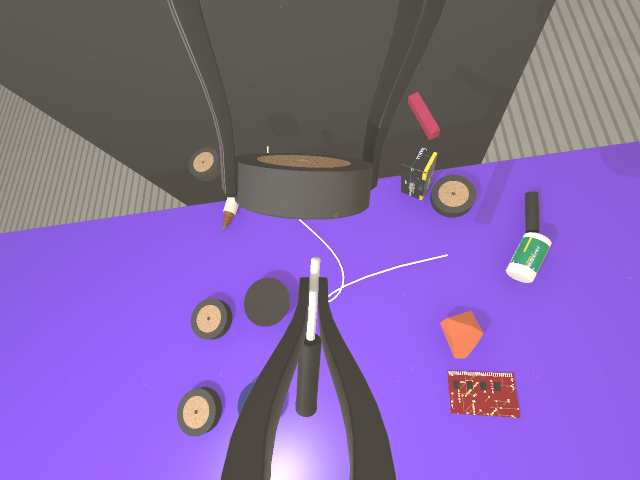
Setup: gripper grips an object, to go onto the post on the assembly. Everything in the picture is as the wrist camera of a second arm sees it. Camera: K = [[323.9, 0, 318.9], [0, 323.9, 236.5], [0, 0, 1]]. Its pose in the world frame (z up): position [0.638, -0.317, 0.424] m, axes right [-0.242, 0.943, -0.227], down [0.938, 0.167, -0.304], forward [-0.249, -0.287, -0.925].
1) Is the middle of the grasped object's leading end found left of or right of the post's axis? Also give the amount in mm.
7.1 mm left
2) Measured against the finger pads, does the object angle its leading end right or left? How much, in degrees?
1.3 degrees left
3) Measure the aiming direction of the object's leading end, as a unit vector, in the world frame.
[0.81, 0.01, -0.59]
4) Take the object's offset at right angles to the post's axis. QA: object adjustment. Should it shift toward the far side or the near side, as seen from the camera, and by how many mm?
Far side, 7.8 mm
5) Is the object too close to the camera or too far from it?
Too close
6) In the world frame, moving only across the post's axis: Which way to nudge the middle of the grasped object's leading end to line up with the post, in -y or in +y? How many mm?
4.1 mm +y
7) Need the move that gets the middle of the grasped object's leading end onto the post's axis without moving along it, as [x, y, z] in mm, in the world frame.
[-5.7, 4.1, -7.9]
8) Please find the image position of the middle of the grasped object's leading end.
[302, 200]
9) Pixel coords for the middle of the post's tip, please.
[315, 258]
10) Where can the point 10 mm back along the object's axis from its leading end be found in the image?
[303, 176]
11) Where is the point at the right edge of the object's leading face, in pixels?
[368, 204]
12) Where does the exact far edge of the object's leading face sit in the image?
[304, 187]
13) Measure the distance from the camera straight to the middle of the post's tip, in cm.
15.1 cm
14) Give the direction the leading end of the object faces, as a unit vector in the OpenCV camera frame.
[-0.05, 0.94, 0.34]
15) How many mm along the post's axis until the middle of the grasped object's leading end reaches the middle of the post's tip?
28.7 mm
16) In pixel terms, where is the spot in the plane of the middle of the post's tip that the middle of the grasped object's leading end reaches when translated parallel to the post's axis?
[299, 264]
